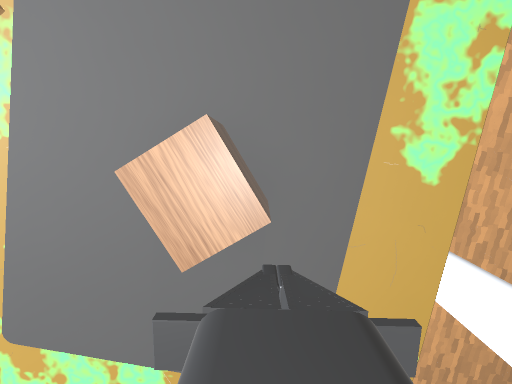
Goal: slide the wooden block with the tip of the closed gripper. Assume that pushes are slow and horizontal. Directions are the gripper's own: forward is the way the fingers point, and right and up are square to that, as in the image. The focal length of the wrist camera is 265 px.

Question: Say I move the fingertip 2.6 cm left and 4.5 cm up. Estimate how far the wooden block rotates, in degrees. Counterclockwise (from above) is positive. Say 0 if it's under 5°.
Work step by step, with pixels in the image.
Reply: The push goes from (276, 278) to (234, 206).
In the image, it goes mostly up.
The center of mass is at (205, 188). Projected to the push's height, it's at (201, 191).
The push's line passes right of the center of mass.
Pushing up, right of the center of mass, turns it counterclockwise.
Answer: 7

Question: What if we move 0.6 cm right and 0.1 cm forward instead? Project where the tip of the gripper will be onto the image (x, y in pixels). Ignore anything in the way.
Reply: (284, 277)

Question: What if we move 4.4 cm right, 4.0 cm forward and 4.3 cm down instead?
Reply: (325, 306)

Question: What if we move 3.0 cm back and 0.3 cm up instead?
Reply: (279, 299)
